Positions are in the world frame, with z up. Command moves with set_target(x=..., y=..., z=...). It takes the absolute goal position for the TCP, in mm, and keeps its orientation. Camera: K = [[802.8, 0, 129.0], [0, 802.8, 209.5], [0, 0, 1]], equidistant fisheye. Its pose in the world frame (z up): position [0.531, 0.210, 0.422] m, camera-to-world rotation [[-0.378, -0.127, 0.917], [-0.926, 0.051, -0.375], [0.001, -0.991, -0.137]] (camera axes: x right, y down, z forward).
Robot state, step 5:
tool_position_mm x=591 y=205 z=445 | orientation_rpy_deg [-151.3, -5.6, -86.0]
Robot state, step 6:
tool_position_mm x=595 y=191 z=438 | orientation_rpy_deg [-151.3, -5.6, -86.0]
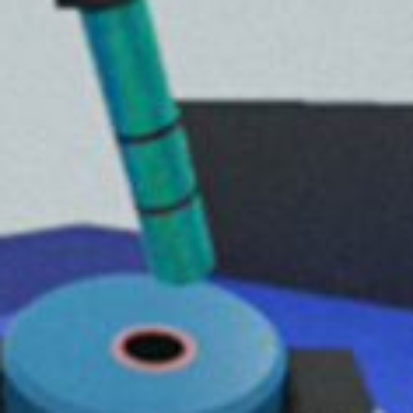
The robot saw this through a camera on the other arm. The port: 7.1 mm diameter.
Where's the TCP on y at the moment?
191
